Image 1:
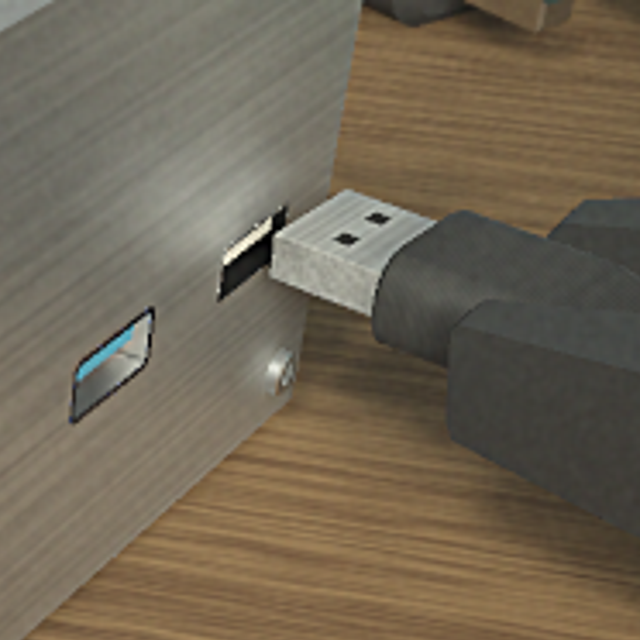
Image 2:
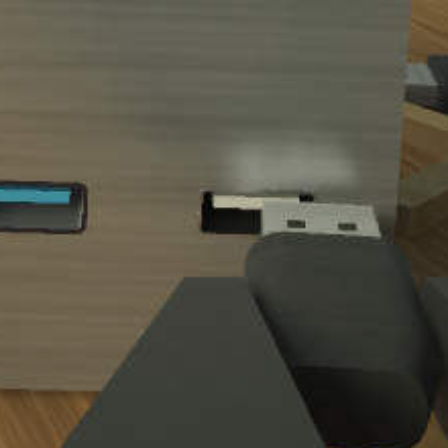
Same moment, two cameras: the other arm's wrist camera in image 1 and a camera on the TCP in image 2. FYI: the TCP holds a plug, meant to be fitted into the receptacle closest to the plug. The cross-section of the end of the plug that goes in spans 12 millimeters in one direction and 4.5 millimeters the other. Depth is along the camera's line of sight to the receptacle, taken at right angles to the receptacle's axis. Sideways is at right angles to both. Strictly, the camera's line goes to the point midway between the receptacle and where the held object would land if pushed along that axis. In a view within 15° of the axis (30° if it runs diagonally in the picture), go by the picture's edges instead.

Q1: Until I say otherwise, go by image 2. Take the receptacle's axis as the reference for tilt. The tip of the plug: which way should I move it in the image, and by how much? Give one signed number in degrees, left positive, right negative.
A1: 6.2°

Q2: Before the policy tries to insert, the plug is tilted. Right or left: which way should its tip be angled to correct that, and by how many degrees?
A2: Left, 6.2 degrees

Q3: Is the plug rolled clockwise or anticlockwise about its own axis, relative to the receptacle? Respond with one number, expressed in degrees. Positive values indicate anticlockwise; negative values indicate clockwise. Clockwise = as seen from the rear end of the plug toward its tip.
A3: 1.8

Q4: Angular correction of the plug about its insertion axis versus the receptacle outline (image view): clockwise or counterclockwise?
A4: clockwise

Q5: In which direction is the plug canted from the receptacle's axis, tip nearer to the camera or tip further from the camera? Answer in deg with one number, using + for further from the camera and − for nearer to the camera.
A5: 3.5

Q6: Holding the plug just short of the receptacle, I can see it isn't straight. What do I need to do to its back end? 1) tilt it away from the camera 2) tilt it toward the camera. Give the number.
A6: 1

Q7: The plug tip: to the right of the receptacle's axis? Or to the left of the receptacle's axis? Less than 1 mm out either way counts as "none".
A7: Right
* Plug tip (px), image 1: (306, 232)
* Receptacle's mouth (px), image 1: (253, 253)
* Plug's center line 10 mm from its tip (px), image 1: (399, 266)
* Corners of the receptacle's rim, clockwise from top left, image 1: (224, 253), (288, 203), (279, 253), (217, 304)
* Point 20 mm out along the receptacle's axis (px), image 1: (453, 319)
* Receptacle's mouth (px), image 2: (257, 213)
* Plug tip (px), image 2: (316, 221)
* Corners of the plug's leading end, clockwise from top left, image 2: (262, 199), (373, 205), (372, 244), (261, 238)
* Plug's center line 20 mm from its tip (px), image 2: (333, 317)
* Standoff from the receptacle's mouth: 2.3 mm
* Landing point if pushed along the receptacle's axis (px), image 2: (312, 212)
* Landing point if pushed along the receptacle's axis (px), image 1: (284, 224)

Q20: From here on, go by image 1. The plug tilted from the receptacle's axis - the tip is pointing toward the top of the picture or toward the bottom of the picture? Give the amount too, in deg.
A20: Up, 2.6°

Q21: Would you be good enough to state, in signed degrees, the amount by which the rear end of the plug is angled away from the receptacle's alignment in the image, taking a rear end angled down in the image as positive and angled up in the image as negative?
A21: +2.6°
